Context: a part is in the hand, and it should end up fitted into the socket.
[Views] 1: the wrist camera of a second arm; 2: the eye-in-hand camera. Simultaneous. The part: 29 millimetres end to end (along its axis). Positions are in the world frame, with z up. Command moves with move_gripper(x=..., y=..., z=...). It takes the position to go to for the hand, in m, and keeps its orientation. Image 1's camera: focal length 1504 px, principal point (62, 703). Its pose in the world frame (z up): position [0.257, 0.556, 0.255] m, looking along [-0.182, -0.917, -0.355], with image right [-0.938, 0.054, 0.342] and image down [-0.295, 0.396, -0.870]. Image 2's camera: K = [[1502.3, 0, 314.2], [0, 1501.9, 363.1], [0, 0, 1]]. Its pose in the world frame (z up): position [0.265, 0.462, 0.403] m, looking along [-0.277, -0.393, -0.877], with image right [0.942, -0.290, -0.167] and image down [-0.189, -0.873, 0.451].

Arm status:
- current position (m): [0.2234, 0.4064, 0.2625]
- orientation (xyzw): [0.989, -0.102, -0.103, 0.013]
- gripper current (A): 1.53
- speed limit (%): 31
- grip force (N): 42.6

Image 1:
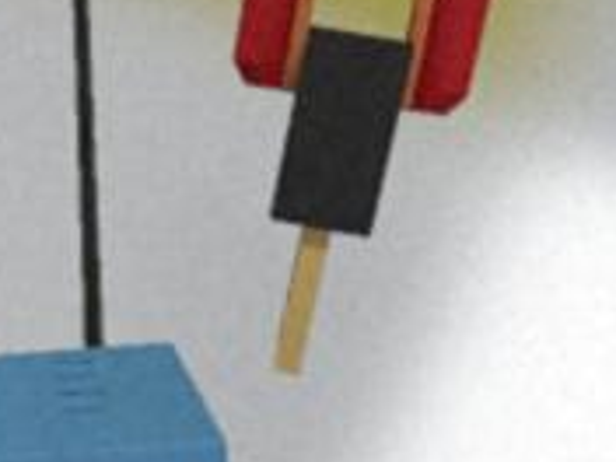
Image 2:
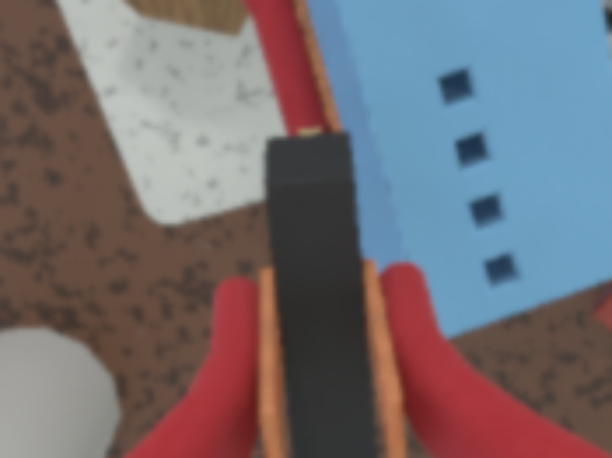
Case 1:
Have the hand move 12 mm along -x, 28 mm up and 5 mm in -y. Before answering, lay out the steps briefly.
Now at [0.2234, 0.4064, 0.2625]
Move by [-0.0120, -0.0050, 0.0280]
x: 0.2234 - 0.0120 = 0.2114
y: 0.4064 - 0.0050 = 0.4014
z: 0.2625 + 0.0280 = 0.2905
Final answer: move_gripper(x=0.2114, y=0.4014, z=0.2905)
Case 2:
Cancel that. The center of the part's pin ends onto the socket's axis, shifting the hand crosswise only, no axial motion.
move_gripper(x=0.2426, y=0.4053, z=0.2540)
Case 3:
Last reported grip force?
42.6 N
